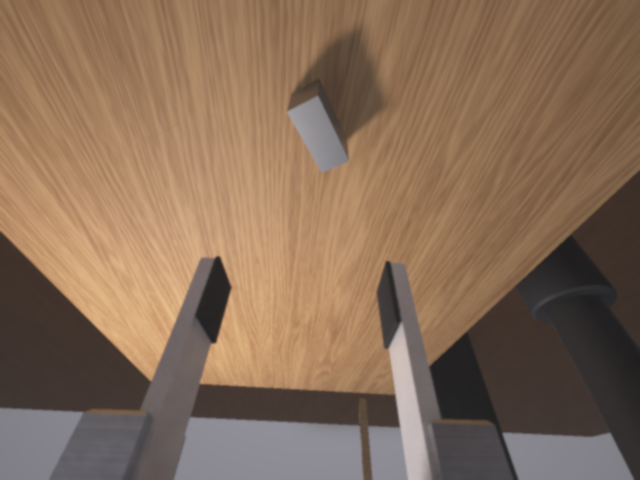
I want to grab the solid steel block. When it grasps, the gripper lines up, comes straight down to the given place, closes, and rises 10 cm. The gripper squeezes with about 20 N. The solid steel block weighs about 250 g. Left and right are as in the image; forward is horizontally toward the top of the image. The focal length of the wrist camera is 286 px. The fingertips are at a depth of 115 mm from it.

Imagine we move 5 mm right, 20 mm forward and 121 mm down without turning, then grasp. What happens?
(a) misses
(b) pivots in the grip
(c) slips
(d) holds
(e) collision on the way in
d
